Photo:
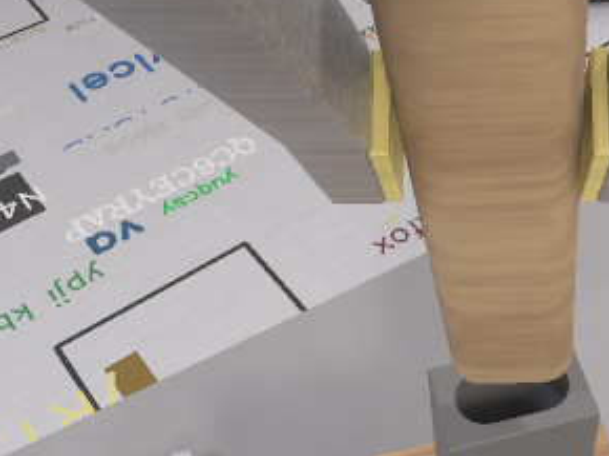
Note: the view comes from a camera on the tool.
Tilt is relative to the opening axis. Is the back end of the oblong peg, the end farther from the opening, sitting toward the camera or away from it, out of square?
Toward the camera
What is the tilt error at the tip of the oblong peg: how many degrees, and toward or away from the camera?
10° away from the camera
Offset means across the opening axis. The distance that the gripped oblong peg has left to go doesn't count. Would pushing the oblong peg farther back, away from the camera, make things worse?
Yes
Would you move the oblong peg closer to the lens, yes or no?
Yes
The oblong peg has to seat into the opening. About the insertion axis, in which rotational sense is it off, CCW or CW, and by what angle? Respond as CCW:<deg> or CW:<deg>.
CW:15
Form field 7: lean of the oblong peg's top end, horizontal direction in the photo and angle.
Left, 3°
